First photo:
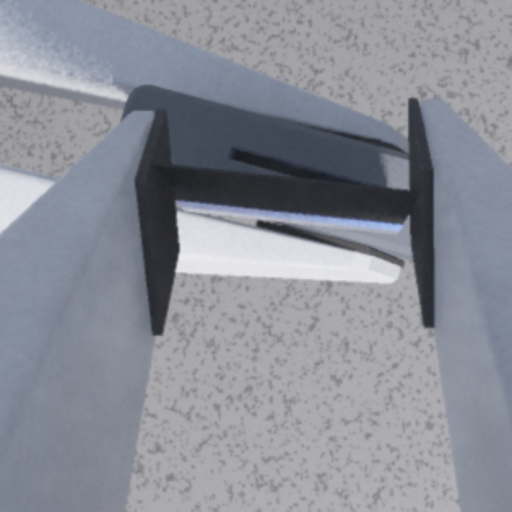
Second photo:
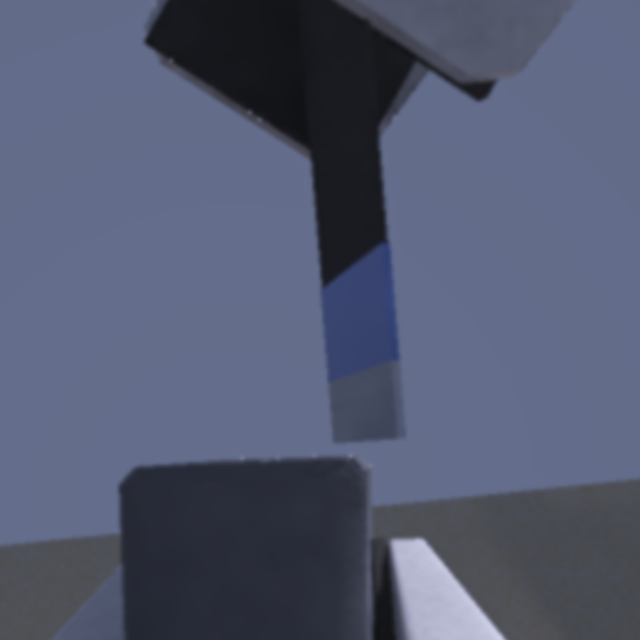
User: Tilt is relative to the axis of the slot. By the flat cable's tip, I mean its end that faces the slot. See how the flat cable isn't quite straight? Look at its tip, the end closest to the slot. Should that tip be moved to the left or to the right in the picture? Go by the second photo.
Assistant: Left
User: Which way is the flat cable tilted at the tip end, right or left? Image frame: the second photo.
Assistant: Right
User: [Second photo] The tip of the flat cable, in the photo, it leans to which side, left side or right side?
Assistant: right
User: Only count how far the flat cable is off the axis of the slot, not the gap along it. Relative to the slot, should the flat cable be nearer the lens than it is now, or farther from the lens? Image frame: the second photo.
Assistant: Farther
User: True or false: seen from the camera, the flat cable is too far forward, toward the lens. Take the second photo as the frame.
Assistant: True
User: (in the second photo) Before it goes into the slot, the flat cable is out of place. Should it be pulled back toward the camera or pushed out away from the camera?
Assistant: Pushed out
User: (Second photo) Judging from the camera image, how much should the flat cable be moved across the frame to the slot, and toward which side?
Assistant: 5.7 mm toward the left
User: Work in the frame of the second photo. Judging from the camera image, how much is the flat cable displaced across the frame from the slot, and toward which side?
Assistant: 5.7 mm toward the right
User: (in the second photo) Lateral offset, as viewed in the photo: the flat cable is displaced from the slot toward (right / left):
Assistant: Right
